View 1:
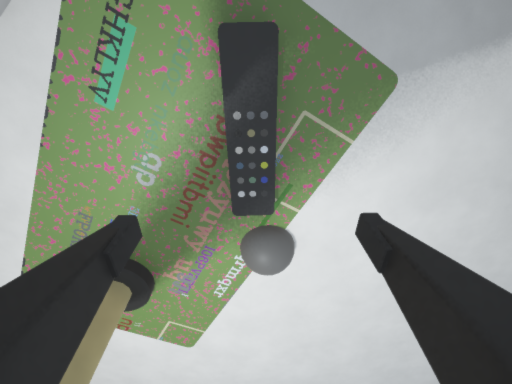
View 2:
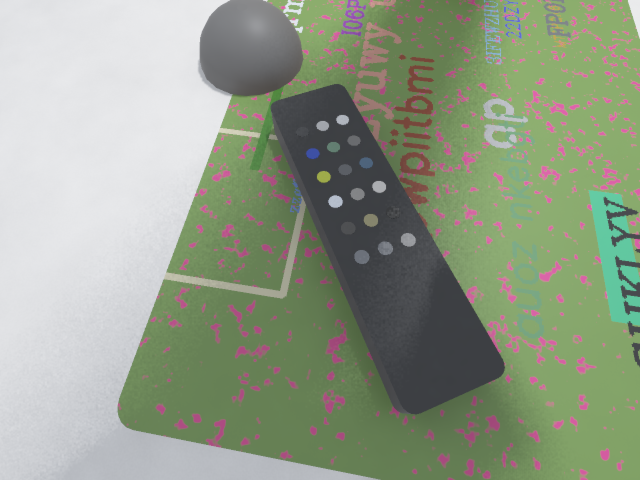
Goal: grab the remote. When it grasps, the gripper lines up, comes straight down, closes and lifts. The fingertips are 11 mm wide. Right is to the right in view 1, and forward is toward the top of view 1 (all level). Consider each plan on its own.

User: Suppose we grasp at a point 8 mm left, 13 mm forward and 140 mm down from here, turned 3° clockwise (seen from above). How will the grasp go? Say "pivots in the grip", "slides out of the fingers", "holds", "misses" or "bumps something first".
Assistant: holds

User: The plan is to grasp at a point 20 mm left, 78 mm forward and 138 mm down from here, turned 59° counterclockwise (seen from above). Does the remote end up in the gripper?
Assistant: No

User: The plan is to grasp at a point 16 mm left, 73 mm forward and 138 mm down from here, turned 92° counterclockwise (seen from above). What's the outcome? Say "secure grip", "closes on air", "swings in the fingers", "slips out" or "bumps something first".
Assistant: bumps something first
